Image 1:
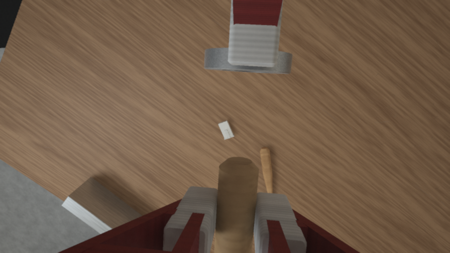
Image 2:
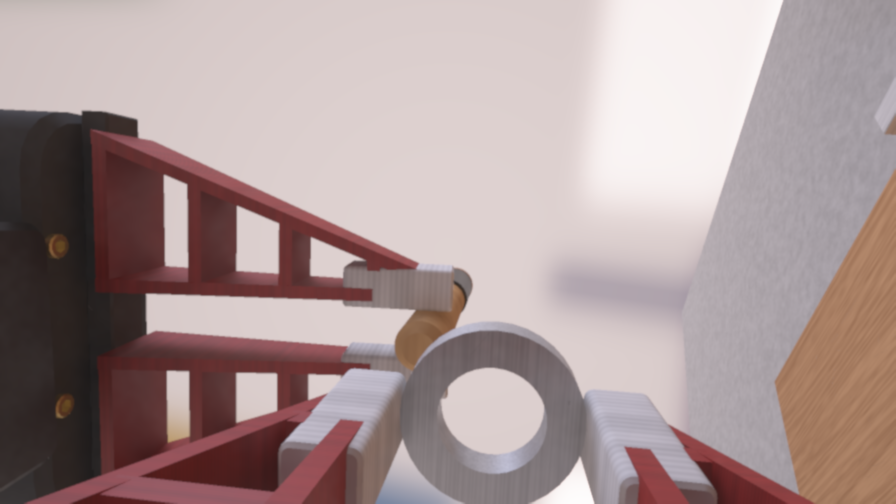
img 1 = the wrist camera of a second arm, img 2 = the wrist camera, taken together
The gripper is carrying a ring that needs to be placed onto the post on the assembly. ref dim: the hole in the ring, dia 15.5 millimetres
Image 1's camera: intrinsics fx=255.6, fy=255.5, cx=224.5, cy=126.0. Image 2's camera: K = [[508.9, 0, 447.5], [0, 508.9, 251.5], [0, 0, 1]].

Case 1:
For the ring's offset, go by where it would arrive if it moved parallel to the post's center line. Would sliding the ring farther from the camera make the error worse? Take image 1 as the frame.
Yes
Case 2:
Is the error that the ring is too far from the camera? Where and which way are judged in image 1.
Yes
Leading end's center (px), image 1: (246, 71)
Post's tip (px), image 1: (239, 160)
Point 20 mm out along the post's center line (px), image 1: (244, 85)
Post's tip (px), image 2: (418, 349)
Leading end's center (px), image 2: (492, 405)
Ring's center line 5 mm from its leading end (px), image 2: (491, 419)
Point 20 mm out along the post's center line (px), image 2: (397, 386)
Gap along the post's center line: 23.8 mm
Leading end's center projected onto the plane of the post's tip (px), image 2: (495, 357)
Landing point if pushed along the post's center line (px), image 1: (241, 145)
